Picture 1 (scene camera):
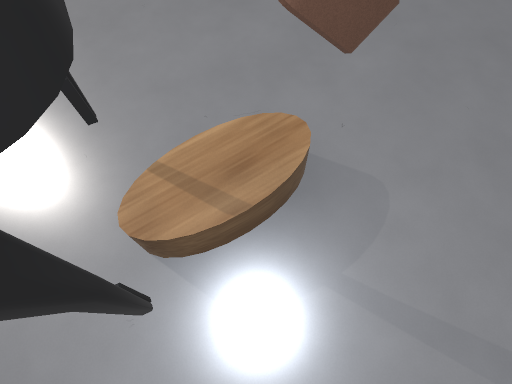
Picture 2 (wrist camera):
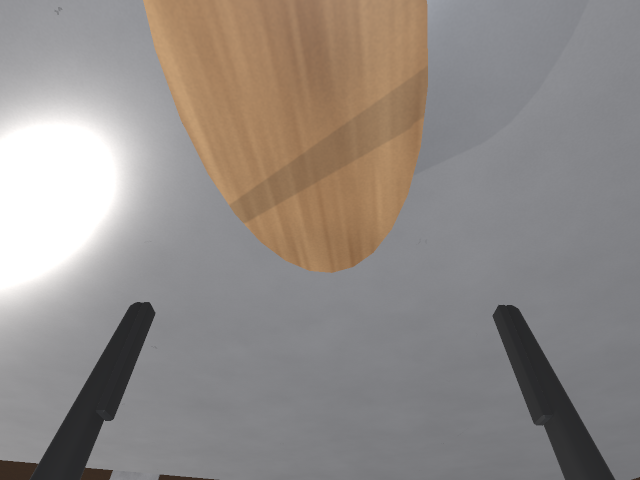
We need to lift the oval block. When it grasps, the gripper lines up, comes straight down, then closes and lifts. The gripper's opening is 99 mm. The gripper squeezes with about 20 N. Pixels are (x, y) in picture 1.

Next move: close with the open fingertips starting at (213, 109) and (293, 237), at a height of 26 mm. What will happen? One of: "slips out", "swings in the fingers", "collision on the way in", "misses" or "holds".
holds
